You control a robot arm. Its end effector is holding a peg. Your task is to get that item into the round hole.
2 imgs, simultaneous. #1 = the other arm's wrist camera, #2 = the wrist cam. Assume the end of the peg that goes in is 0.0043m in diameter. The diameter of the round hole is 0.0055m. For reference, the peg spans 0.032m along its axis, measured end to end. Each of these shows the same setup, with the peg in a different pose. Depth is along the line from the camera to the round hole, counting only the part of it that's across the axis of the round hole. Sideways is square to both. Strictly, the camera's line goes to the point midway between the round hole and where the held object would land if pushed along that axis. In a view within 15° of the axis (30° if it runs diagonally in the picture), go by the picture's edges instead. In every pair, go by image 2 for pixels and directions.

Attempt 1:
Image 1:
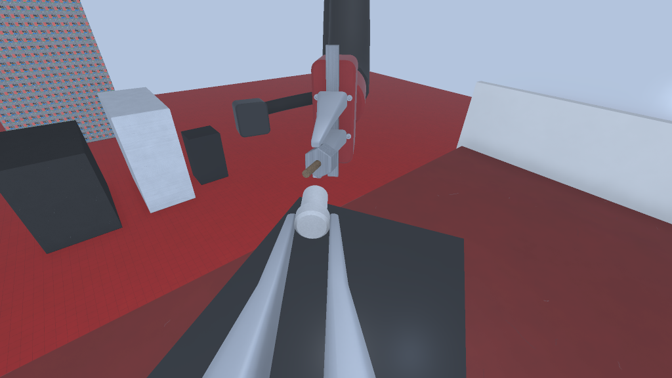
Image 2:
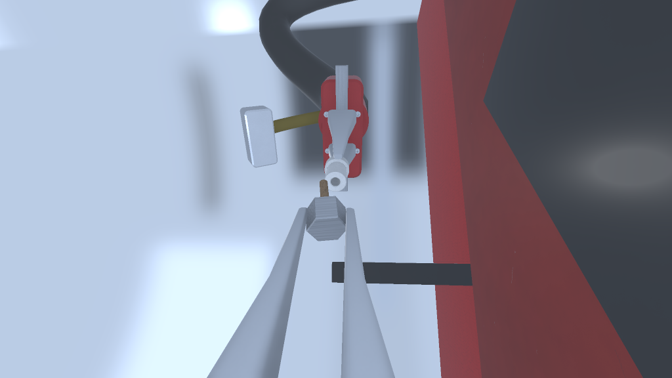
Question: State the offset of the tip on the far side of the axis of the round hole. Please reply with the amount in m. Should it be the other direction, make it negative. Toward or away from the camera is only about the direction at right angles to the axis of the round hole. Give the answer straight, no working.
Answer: -0.0047
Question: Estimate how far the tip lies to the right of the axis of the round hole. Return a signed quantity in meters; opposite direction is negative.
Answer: -0.0065
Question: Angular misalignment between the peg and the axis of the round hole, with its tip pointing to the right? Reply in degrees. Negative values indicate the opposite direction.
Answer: -10
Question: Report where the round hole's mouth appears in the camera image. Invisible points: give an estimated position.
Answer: (335, 182)
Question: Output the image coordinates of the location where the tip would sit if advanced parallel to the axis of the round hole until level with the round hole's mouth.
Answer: (325, 173)
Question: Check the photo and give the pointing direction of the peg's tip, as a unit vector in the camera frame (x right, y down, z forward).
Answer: [-0.09, -0.68, 0.72]

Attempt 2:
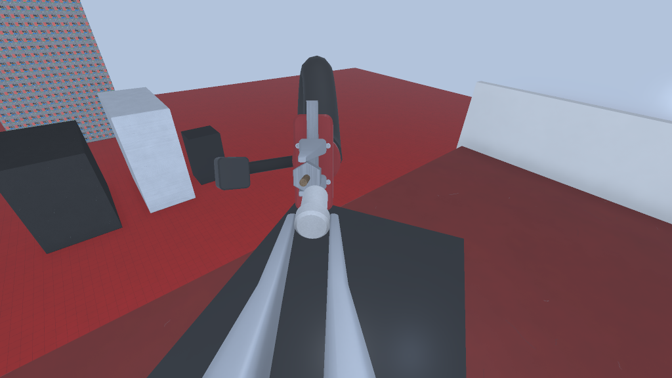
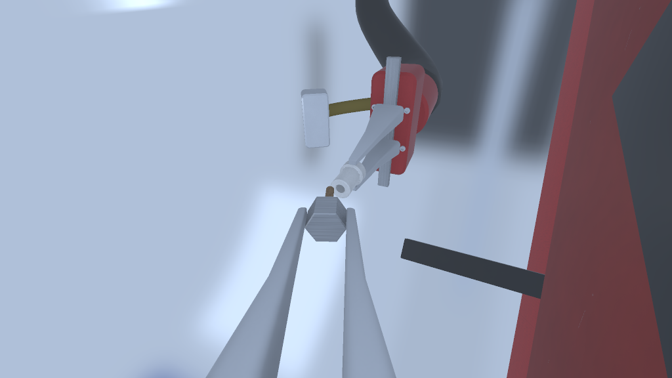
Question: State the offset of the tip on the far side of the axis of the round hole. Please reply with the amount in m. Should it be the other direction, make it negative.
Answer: -0.0062
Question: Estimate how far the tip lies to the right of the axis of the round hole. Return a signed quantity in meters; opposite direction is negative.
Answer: -0.0042
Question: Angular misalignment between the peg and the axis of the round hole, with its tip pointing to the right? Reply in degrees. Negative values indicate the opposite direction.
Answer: -18
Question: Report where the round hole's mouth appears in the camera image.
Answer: (340, 189)
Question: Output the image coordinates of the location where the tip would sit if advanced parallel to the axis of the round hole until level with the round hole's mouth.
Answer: (339, 178)
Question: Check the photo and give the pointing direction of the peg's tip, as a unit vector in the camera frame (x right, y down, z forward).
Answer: [0.05, -0.54, 0.84]

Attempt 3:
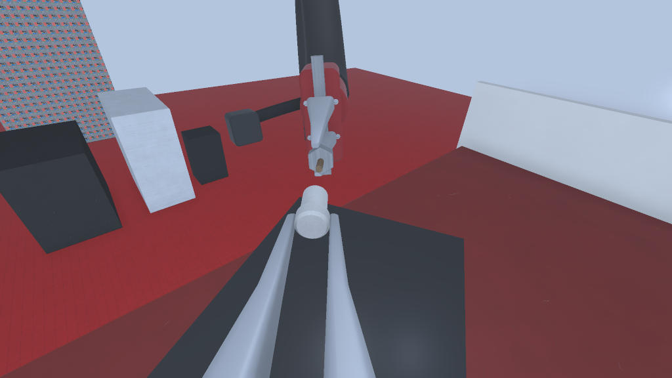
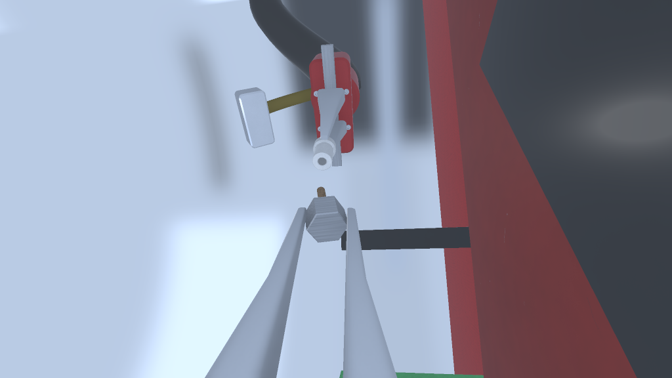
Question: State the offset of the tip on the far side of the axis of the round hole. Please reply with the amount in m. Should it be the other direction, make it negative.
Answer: -0.0006
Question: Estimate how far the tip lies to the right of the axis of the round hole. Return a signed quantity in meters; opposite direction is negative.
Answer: +0.0022
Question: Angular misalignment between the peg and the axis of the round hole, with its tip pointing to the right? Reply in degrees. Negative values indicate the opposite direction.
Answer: -11
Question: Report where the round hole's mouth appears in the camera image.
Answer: (322, 161)
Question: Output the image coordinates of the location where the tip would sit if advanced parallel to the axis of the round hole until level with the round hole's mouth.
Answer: (325, 161)
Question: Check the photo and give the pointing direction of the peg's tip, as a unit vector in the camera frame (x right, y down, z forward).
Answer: [-0.14, -0.53, 0.84]

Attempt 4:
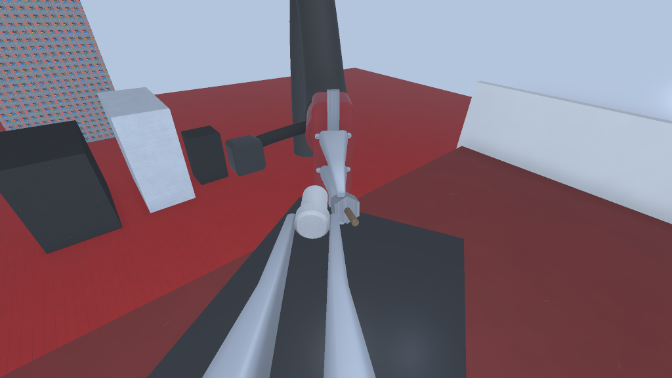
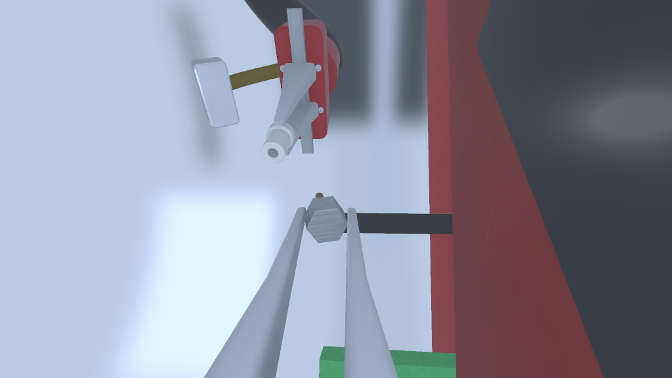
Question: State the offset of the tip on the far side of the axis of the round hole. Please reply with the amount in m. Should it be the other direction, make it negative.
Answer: +0.0128
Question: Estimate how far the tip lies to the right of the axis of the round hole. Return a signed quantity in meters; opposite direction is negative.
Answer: +0.0297
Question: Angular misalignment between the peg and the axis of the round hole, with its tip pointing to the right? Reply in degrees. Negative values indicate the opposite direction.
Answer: -8
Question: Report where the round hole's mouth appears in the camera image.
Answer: (272, 153)
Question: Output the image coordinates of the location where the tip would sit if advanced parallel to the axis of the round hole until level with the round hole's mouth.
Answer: (320, 187)
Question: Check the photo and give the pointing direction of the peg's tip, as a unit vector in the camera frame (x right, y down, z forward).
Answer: [-0.17, -0.40, 0.90]

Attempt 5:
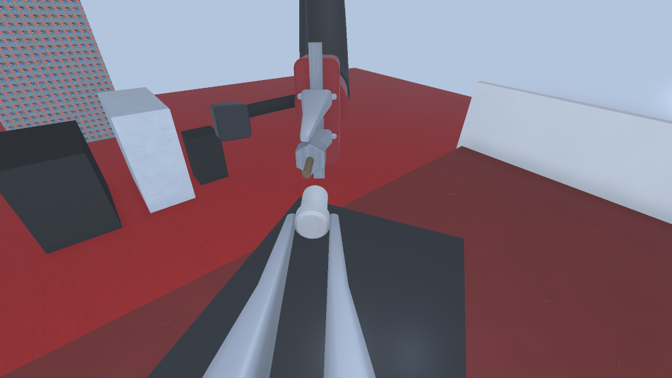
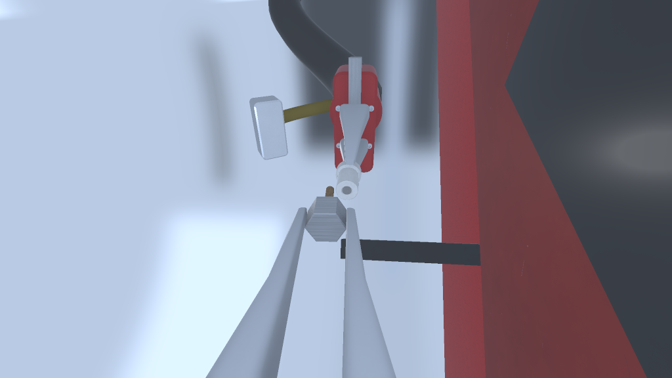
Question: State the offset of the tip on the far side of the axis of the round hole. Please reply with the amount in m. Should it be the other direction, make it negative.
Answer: -0.0035
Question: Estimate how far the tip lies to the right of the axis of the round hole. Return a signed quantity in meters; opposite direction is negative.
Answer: -0.0092
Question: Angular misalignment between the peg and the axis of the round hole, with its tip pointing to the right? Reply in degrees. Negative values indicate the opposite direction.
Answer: -2
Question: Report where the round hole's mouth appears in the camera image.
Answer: (346, 190)
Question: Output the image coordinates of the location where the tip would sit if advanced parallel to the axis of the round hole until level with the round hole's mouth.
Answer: (331, 183)
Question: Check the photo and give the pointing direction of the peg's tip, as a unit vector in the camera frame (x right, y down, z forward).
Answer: [0.05, -0.54, 0.84]
